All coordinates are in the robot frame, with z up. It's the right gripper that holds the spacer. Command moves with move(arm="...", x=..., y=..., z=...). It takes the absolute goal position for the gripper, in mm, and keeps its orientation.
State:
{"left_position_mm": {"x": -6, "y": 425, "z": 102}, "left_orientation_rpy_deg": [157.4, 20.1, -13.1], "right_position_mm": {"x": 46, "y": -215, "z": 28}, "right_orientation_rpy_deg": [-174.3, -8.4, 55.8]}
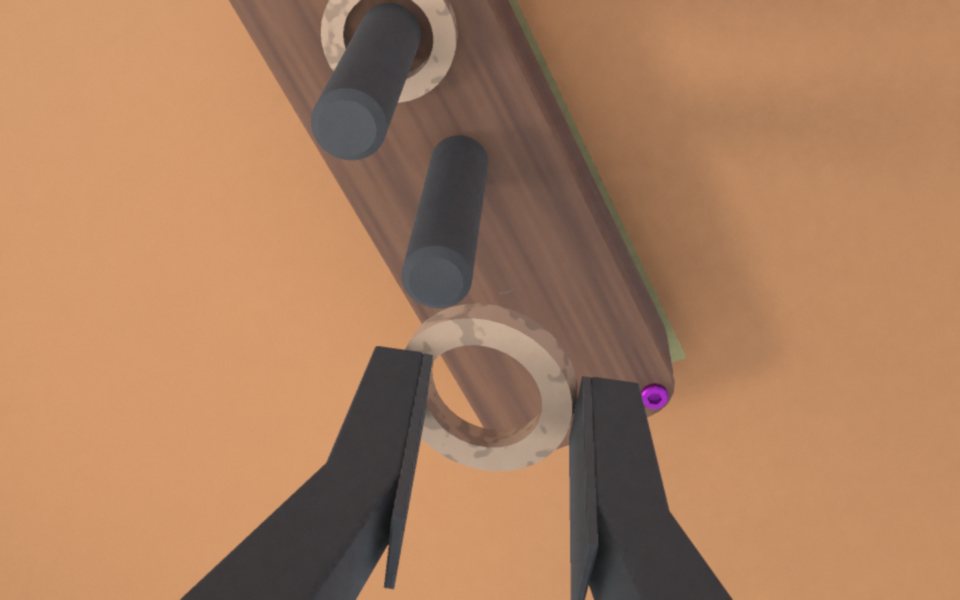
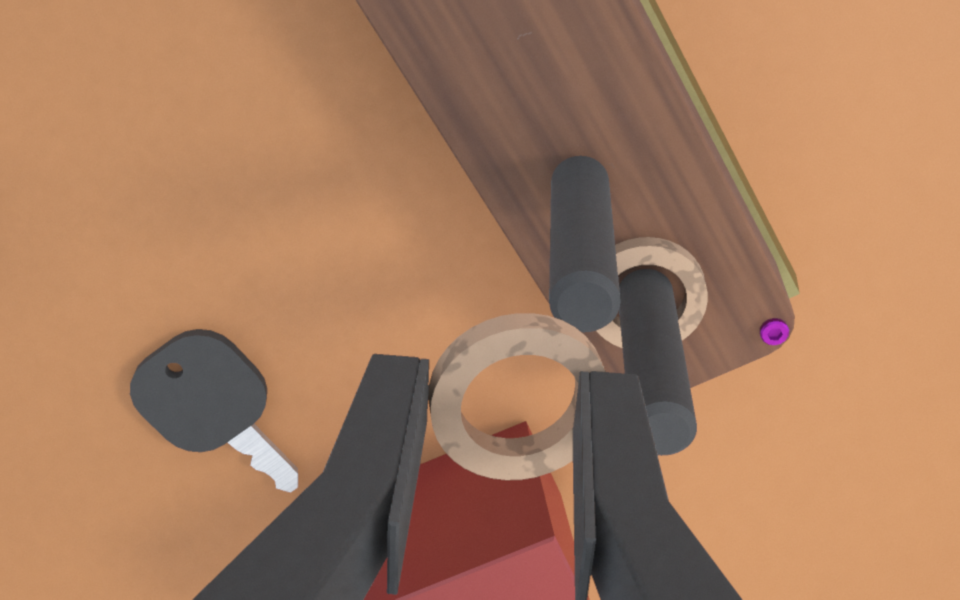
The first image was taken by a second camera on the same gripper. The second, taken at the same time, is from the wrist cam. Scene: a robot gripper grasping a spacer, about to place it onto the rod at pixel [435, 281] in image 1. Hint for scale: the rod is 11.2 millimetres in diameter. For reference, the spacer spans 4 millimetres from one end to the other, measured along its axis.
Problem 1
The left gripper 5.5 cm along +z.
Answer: move(arm="left", x=-6, y=425, z=157)
